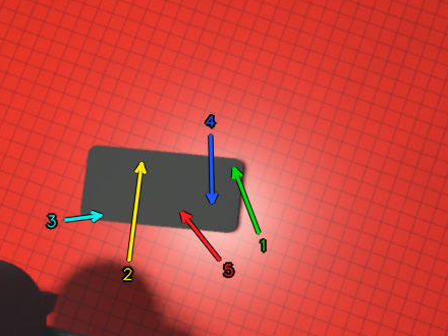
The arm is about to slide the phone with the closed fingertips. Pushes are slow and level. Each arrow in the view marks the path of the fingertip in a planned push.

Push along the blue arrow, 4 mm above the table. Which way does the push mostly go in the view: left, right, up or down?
down

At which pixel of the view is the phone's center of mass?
(163, 189)

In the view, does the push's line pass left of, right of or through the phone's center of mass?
Right of it

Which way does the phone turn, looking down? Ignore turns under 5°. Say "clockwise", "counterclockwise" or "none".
clockwise
